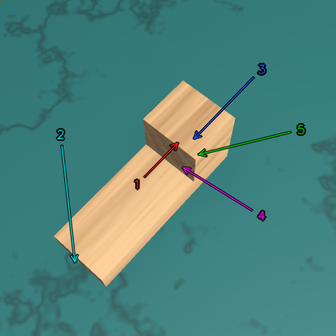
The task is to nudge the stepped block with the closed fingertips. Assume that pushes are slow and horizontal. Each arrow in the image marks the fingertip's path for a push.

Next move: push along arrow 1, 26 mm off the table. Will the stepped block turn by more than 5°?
No.
